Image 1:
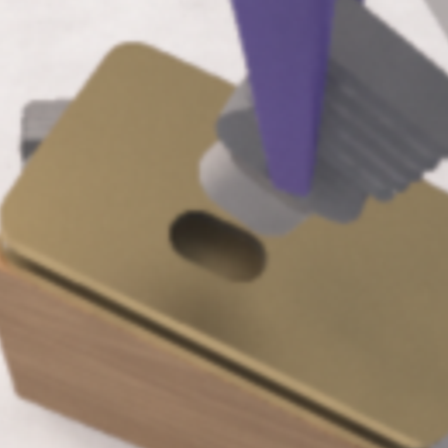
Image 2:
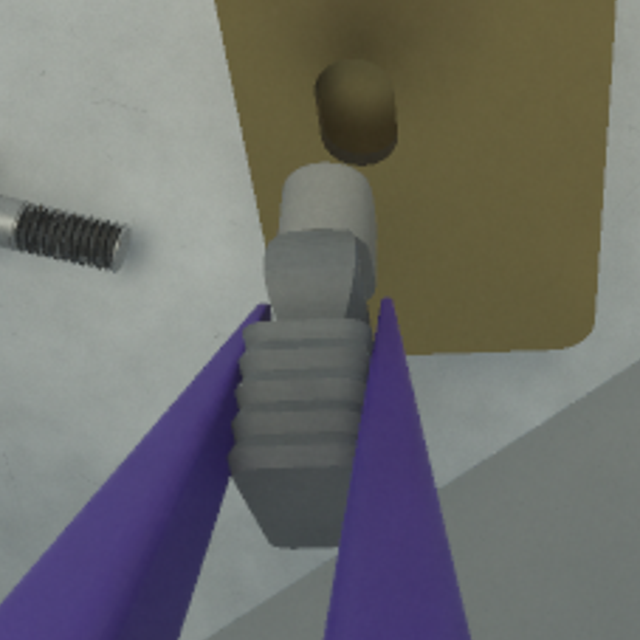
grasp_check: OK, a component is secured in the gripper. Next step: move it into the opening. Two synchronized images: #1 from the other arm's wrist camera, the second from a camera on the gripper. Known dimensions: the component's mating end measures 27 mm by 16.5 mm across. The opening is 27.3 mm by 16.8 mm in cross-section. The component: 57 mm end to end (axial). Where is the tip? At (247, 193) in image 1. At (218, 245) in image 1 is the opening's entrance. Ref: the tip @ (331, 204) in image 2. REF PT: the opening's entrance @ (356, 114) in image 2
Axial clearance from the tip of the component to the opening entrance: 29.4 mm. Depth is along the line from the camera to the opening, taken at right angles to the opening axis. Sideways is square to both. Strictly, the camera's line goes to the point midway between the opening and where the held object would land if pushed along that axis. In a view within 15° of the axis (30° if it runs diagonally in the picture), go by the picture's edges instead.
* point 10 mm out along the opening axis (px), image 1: (227, 225)
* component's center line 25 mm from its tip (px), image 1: (303, 144)
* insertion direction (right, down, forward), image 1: [-0.19, 0.41, 0.89]
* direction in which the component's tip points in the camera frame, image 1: [-0.43, 0.28, 0.86]
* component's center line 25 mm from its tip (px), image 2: (324, 321)
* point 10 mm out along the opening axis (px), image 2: (353, 140)
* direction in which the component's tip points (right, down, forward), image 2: [-0.03, -0.78, 0.63]
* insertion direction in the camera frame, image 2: [-0.01, -0.58, 0.81]
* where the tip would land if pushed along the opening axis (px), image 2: (344, 120)
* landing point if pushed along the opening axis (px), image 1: (218, 256)
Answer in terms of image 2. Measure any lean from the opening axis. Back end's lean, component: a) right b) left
a
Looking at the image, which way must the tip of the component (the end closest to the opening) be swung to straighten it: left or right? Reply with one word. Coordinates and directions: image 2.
right
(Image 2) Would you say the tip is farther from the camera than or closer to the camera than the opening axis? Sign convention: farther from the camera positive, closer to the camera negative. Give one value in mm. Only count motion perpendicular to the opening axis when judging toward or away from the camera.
2.0
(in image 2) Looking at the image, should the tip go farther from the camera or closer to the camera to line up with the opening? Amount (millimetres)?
2.0 mm closer
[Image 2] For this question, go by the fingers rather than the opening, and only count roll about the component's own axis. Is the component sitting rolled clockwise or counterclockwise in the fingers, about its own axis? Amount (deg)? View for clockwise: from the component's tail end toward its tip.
0°
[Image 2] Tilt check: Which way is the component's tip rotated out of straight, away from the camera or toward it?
The tip is rotated 15° toward the camera.
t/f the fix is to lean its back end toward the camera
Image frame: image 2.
true
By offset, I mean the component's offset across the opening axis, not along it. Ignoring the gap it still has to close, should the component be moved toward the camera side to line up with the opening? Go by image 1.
No
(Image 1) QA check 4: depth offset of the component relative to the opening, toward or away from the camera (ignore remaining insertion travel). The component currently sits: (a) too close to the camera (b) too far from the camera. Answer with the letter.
a
